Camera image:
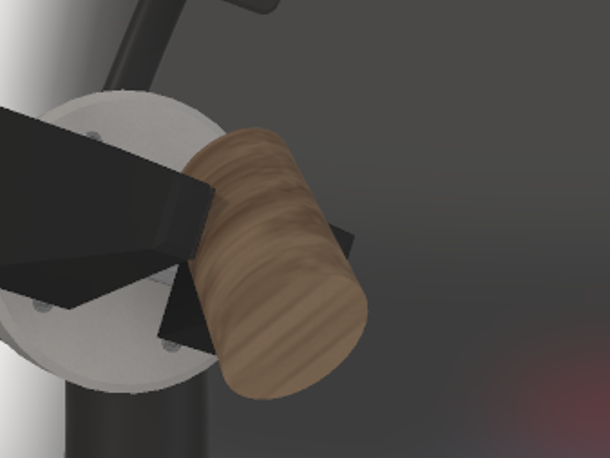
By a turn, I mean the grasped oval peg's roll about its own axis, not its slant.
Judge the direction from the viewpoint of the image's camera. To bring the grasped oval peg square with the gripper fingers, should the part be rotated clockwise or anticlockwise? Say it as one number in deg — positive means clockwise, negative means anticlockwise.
-27
